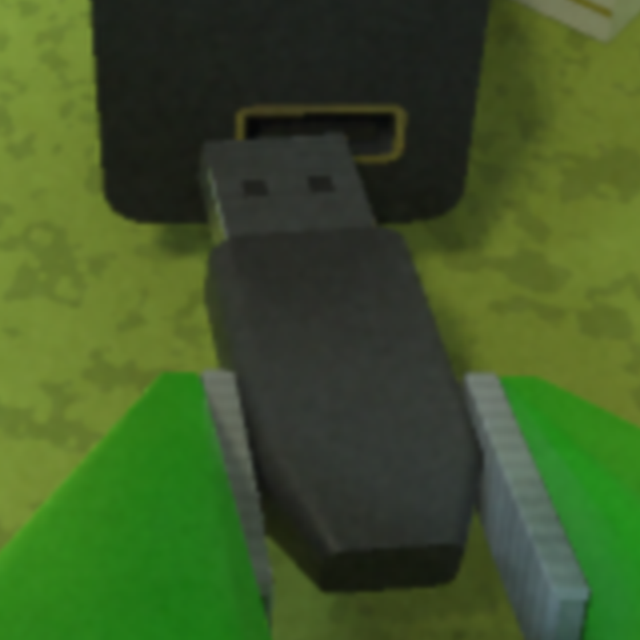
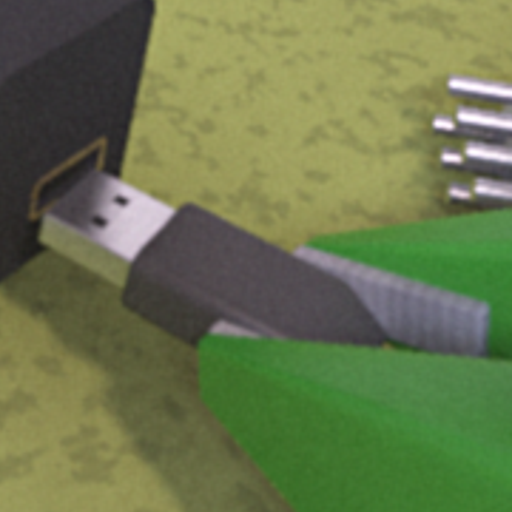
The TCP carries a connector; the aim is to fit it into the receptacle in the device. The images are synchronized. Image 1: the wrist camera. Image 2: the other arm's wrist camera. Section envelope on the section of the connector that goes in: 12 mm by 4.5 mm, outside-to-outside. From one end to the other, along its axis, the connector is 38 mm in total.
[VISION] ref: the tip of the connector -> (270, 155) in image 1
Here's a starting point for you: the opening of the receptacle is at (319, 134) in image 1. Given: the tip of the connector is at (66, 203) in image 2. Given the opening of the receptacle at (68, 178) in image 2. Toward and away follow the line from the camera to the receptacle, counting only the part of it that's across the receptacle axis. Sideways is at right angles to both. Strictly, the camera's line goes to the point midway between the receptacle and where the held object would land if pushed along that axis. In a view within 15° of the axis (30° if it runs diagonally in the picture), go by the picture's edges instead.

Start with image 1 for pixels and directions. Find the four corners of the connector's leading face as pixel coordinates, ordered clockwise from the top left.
(201, 140), (345, 131), (338, 169), (197, 178)
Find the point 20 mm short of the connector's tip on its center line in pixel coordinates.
(326, 349)
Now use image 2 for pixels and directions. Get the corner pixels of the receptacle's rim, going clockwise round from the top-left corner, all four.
(38, 185), (102, 141), (96, 171), (33, 216)
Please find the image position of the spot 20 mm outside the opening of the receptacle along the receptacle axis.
(202, 269)
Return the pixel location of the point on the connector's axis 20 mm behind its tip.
(217, 286)
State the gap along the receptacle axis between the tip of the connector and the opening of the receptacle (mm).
3
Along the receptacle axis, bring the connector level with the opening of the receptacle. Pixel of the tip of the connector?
(47, 189)
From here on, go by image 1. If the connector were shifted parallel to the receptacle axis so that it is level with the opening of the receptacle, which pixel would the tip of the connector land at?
(268, 129)
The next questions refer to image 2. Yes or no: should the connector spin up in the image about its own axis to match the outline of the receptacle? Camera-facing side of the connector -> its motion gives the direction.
no
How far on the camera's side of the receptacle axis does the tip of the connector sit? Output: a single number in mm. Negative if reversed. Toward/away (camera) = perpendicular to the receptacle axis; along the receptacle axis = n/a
3
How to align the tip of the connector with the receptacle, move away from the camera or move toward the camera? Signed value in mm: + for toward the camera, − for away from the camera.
-3
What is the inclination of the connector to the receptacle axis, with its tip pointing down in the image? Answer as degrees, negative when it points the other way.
6
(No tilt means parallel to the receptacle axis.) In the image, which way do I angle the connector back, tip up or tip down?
Tip up
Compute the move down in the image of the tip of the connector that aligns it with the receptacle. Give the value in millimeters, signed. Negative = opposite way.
-3
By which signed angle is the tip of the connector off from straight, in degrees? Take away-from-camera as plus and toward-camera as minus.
-6°
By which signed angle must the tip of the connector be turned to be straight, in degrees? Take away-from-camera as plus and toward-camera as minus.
+6°
